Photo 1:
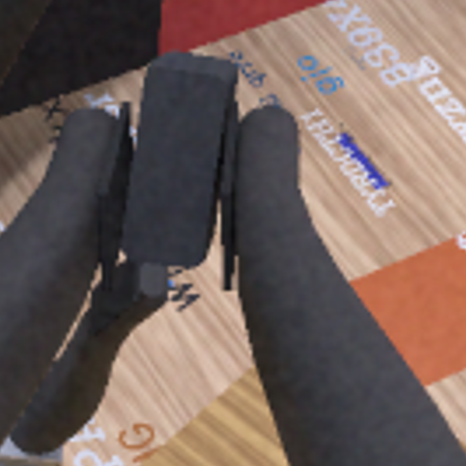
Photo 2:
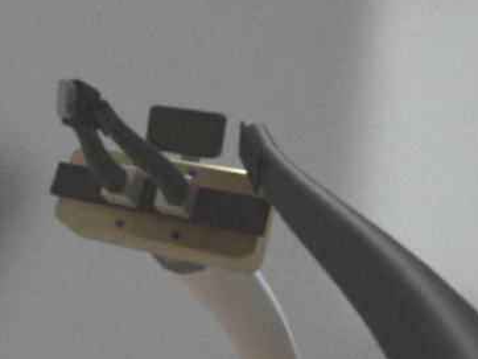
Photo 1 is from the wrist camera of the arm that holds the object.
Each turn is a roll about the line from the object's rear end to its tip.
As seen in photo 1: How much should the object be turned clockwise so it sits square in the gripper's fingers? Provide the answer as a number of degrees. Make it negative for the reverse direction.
-9
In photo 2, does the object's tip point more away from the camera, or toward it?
Toward
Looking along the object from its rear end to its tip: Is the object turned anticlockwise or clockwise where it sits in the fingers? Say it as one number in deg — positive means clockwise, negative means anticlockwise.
9
